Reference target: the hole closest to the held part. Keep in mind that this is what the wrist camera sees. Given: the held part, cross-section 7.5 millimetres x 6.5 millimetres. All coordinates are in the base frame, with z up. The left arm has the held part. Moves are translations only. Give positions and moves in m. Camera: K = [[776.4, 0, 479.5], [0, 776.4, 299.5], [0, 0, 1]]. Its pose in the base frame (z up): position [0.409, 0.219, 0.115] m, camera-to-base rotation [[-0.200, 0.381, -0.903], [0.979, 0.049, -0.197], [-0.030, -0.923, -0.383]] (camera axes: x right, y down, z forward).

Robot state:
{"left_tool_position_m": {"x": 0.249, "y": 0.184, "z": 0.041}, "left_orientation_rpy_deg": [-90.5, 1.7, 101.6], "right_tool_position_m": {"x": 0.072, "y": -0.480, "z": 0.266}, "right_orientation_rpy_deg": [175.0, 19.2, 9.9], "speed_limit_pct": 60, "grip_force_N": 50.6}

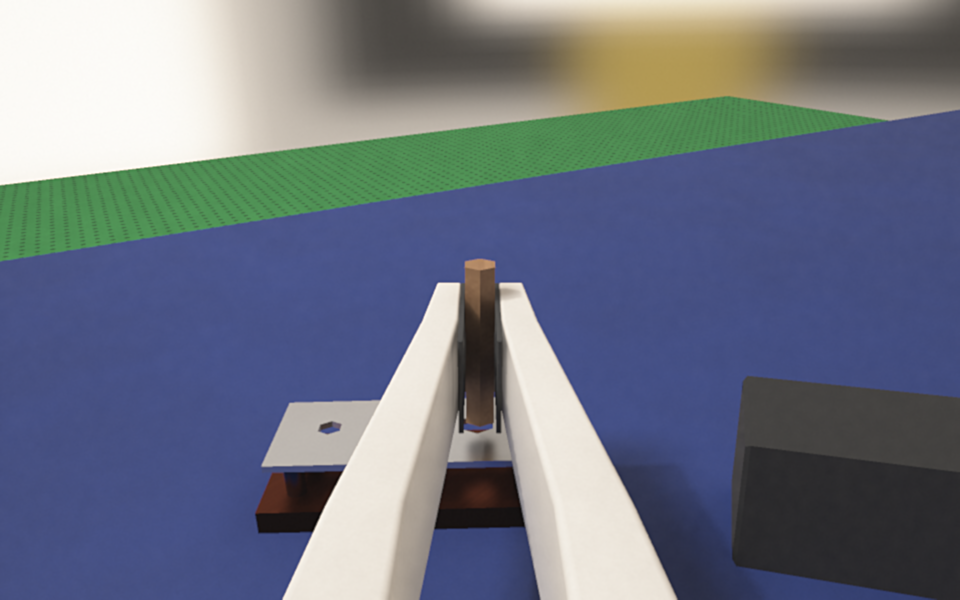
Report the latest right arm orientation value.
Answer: [175.0, 19.2, 9.9]
